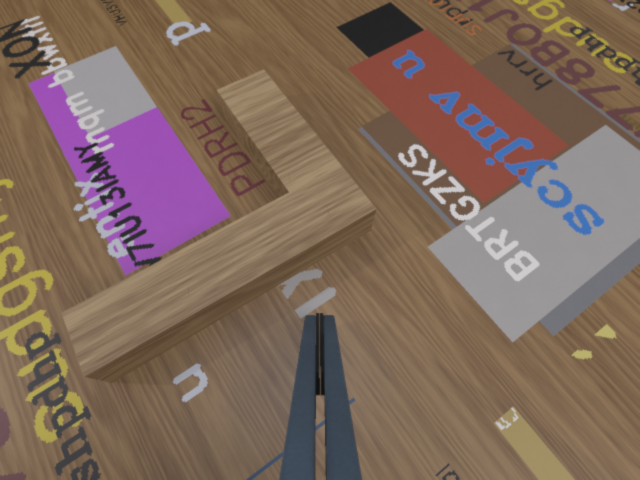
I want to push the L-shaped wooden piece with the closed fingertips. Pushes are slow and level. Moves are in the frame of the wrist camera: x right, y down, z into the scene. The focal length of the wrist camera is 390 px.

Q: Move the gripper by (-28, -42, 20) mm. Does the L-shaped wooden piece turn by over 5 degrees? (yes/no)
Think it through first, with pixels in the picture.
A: The push goes from (319, 323) to (258, 220).
In the picture, it goes mostly up.
The center of mass is at (251, 215).
The push's line passes through the center of mass.
Pushing up, through the center of mass, slides it with almost no turn.
Answer: no
